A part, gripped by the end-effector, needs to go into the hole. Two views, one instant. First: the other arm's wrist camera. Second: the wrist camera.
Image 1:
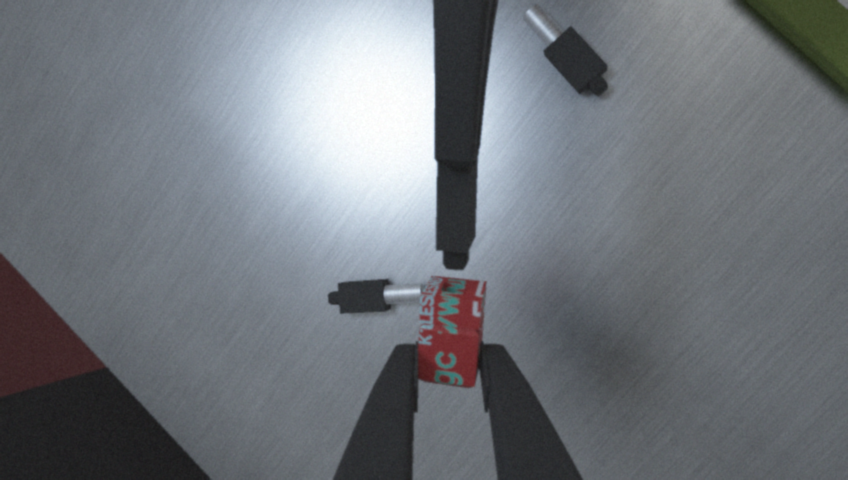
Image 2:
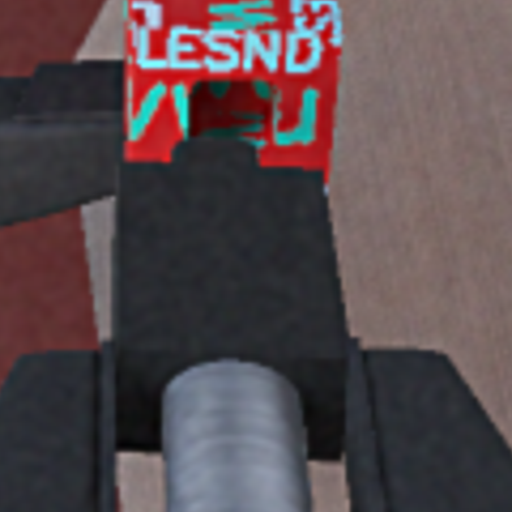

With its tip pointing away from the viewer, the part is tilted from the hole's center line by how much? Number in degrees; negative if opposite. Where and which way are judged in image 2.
2
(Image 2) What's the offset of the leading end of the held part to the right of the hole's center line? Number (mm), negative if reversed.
-2
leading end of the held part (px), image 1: (455,267)
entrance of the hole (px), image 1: (455,288)
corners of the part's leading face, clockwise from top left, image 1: (448,263), (466,265), (463,270), (445,269)
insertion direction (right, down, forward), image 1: [-0.04, 0.96, 0.29]
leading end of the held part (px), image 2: (212,165)
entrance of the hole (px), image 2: (232,118)
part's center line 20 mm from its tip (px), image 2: (225,333)
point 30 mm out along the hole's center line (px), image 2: (256,382)
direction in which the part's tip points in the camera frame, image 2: [0.05, -0.45, 0.89]
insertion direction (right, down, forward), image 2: [0.04, -0.47, 0.88]
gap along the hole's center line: 6 mm
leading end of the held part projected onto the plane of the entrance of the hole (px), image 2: (208,118)
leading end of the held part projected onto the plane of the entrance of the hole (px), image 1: (454,290)
